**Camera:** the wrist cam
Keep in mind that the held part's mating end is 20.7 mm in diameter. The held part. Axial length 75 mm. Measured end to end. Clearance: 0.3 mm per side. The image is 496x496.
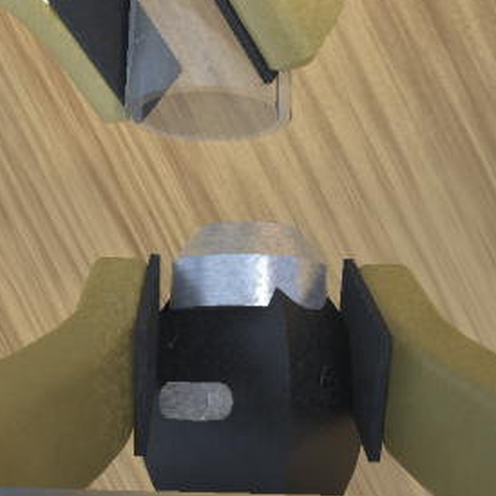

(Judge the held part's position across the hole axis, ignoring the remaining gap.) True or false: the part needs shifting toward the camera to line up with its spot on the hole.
False
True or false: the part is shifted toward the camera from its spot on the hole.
True
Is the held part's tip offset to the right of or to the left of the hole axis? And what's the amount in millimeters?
6.1 mm right
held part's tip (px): (249, 231)
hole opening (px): (208, 117)
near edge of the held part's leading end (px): (250, 221)
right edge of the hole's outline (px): (278, 118)
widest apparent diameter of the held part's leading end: 103 px
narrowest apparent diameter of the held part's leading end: 20 px
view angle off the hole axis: 70°
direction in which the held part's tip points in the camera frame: [0.03, -0.98, 0.21]
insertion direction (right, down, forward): [0.03, -0.98, 0.21]
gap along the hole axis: 19.5 mm
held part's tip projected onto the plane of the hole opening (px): (250, 95)
